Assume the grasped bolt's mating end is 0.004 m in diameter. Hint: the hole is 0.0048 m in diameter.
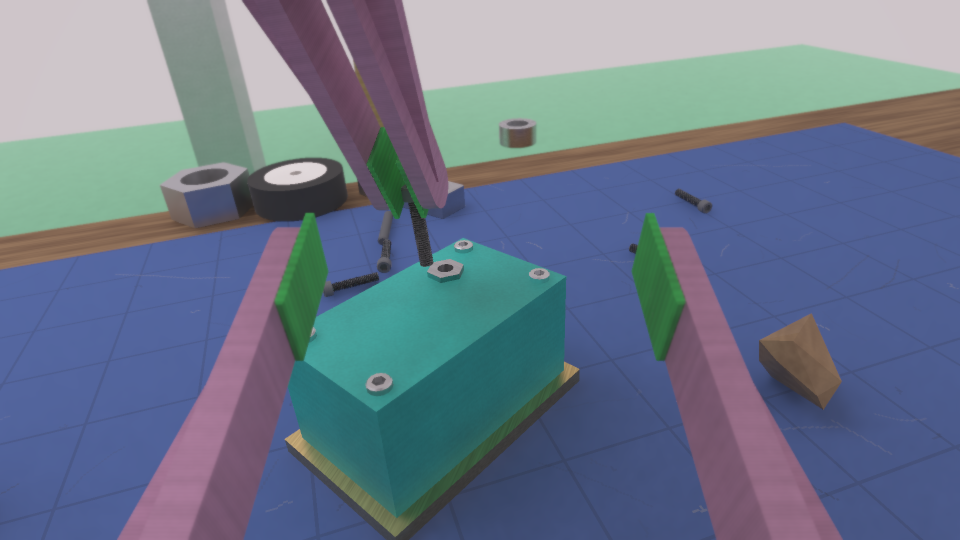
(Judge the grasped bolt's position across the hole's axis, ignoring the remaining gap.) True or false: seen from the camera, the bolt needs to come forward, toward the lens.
False
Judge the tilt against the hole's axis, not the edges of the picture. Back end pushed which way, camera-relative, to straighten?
Toward the camera.
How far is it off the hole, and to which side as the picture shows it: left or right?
5.1 mm to the left
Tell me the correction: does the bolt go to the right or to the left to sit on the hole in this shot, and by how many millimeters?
To the right, 5.1 millimeters
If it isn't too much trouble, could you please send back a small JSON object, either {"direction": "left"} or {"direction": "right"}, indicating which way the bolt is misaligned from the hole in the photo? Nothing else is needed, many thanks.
{"direction": "left"}
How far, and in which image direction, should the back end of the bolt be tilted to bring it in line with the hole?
4° to the right
